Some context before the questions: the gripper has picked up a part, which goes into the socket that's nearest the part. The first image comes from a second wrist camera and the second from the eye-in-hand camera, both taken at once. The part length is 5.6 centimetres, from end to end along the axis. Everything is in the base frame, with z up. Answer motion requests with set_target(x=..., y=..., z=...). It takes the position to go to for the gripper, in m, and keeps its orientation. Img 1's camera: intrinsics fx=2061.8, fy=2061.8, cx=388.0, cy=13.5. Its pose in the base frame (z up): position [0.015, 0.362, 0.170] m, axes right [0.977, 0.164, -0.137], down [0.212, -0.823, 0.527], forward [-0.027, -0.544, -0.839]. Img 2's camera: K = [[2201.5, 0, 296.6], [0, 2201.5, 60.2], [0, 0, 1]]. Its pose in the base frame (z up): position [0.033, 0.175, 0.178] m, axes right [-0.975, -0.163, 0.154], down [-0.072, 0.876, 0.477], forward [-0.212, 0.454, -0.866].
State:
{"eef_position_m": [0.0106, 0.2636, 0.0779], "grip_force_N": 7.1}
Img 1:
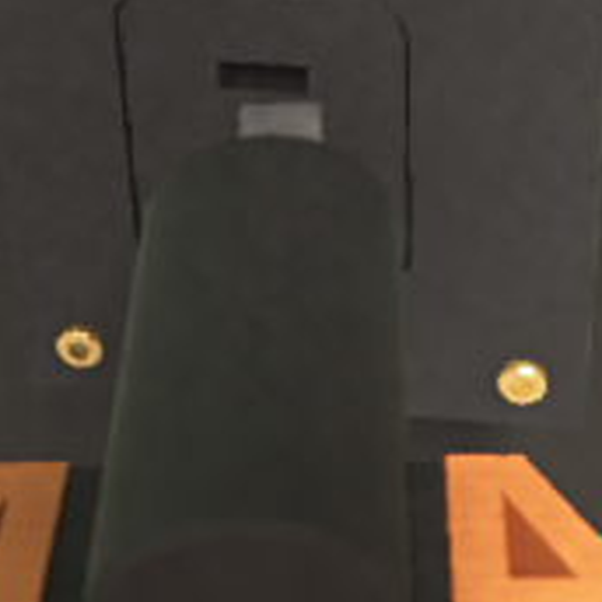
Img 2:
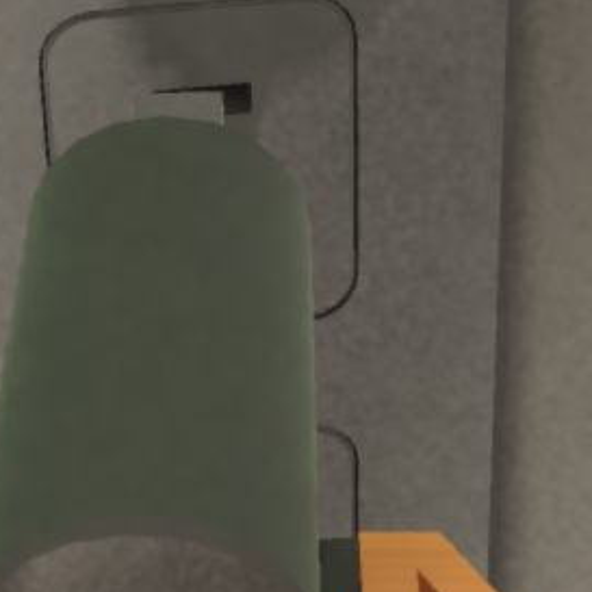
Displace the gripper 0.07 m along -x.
set_target(x=-0.0594, y=0.2636, z=0.0779)
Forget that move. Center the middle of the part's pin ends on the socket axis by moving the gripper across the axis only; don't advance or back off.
set_target(x=0.0085, y=0.2649, z=0.0779)
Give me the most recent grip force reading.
7.1 N
